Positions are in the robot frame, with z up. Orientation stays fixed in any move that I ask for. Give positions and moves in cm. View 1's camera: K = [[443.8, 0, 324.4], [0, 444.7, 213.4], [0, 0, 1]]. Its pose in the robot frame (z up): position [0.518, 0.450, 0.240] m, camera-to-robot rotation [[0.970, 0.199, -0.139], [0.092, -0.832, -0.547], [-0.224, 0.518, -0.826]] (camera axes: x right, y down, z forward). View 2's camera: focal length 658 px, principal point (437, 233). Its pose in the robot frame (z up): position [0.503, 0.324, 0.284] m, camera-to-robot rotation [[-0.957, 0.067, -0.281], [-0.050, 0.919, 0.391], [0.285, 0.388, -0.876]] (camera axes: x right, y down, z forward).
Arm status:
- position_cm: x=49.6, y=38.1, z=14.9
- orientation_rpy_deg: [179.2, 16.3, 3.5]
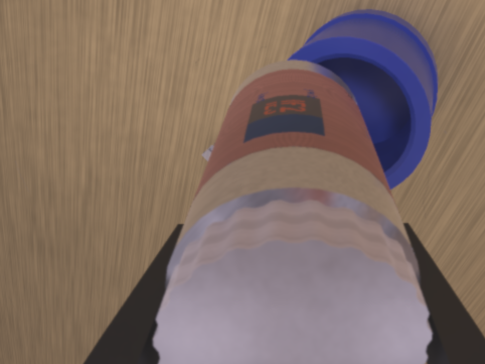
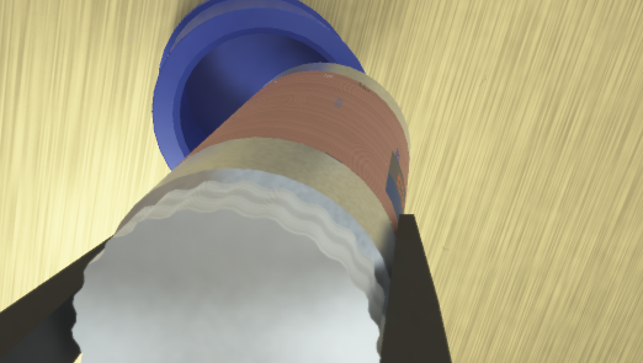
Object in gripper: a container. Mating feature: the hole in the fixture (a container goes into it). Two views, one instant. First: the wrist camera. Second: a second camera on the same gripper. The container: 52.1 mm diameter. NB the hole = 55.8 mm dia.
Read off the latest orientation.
[179.2, 16.3, 3.5]
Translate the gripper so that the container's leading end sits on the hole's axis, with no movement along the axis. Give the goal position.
x=51.3, y=37.8, z=14.9
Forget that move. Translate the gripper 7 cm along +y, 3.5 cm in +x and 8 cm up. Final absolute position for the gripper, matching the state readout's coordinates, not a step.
x=53.1, y=45.1, z=22.9
